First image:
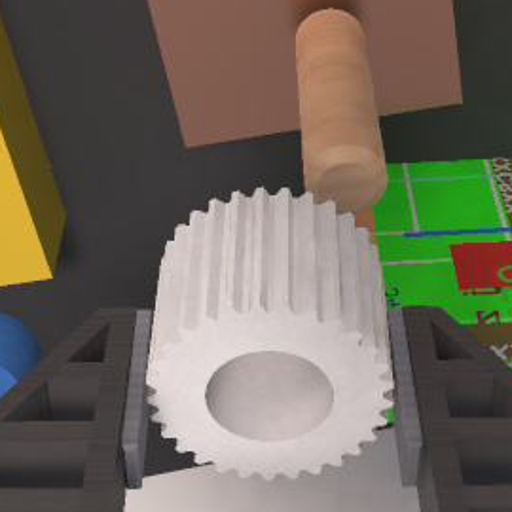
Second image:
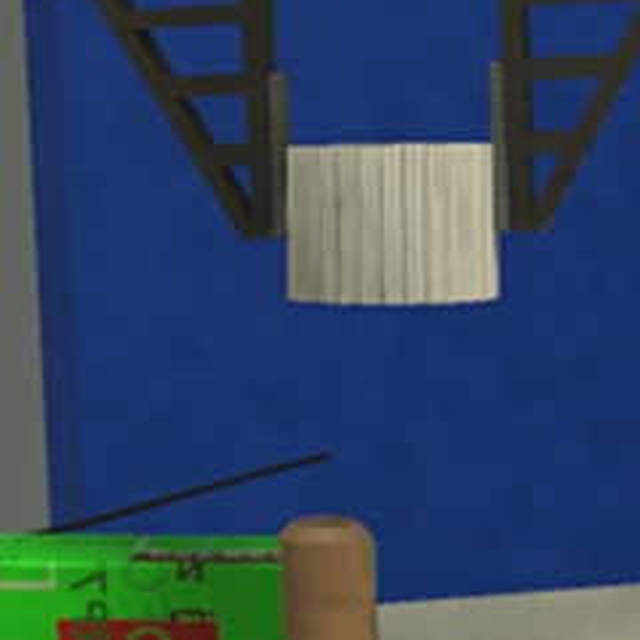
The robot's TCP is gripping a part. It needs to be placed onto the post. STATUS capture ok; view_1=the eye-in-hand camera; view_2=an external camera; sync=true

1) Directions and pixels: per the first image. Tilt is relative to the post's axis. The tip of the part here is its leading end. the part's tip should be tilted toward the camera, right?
no
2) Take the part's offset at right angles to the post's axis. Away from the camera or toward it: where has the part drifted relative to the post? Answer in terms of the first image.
Toward it
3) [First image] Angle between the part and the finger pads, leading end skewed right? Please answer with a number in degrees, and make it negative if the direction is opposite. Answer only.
1
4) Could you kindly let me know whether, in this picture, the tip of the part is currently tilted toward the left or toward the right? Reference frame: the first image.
The tip is tilted toward the right.
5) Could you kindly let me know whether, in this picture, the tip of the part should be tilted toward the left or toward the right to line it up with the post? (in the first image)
The tip should be tilted toward the left.
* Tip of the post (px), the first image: (346, 187)
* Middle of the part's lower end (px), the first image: (271, 277)
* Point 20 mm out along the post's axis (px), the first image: (355, 262)
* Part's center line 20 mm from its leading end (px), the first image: (269, 386)
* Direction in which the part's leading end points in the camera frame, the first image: [0.01, -0.62, 0.78]
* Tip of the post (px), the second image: (324, 521)
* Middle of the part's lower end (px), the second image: (391, 297)
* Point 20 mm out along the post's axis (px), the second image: (318, 389)
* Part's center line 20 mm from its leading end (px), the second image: (390, 158)
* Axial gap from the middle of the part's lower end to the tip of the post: 34.6 mm
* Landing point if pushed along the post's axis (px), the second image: (401, 534)
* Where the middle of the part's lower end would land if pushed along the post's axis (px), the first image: (268, 141)
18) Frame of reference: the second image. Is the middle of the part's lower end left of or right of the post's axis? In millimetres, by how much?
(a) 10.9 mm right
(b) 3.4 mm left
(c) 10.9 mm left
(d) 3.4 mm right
a
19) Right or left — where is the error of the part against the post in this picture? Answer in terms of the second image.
Right
